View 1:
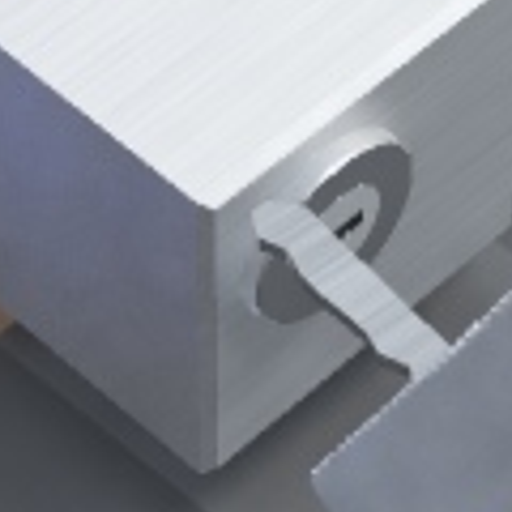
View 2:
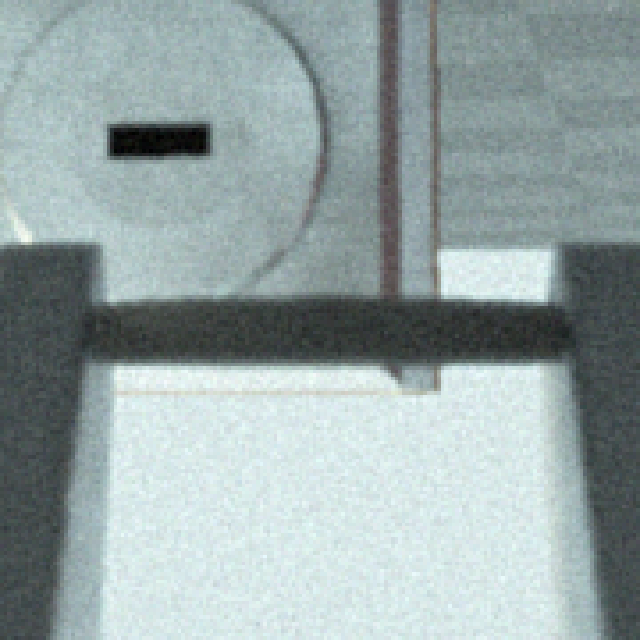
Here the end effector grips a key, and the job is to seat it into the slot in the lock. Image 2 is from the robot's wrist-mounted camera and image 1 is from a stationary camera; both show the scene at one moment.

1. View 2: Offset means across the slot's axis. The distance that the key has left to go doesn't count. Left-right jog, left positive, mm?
12.5 mm

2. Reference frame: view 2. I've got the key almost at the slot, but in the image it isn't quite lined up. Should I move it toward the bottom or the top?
top

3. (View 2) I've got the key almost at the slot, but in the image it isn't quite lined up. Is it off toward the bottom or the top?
bottom

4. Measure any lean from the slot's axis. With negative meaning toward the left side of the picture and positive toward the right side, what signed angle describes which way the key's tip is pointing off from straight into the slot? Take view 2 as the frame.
-6°

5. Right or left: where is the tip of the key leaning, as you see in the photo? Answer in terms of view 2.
left

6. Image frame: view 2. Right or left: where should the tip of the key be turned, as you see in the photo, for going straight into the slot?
right
